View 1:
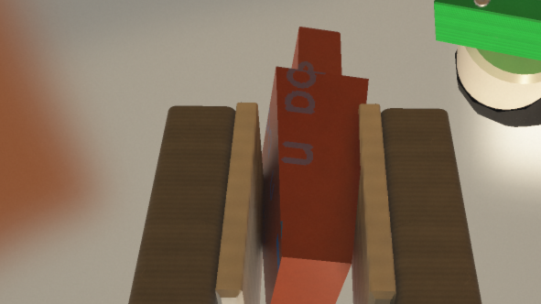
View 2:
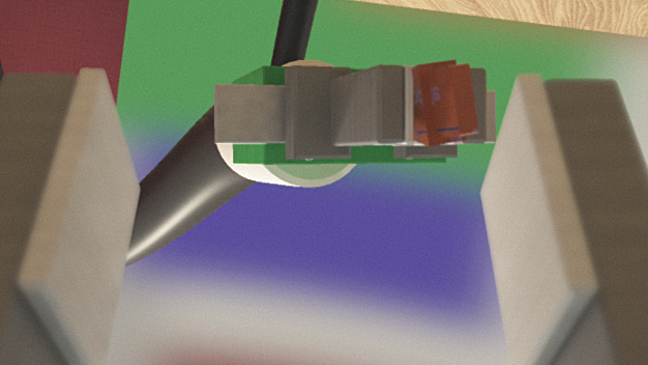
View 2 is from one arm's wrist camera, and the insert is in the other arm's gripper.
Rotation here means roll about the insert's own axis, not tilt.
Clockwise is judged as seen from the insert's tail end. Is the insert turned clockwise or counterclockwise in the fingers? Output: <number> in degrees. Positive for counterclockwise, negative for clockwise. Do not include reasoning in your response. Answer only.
-9
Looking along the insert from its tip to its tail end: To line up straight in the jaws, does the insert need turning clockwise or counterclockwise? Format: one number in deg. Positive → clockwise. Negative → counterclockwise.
+9
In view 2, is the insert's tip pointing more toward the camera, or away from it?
toward
